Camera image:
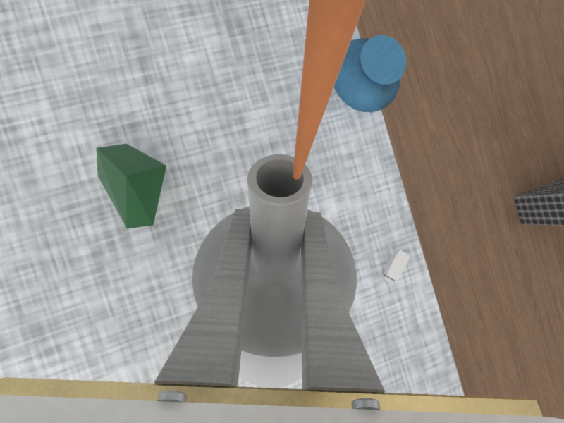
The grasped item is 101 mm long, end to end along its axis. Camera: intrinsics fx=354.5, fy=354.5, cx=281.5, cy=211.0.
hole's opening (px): [279, 177]
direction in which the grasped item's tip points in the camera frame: [-0.12, 0.60, 0.79]
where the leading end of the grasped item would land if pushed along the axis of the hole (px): [296, 177]

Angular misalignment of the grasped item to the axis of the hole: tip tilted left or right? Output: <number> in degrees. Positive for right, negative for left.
-5

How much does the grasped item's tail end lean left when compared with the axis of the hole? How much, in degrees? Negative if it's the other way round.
-5

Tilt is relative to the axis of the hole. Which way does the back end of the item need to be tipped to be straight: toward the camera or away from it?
The back end needs to be tipped toward the camera.

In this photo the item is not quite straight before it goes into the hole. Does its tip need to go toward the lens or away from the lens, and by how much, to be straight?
Away from the lens, 5°

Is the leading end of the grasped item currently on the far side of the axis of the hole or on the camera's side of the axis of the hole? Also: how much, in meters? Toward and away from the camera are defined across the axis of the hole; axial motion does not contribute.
far side, 0.001 m
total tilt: 7 deg
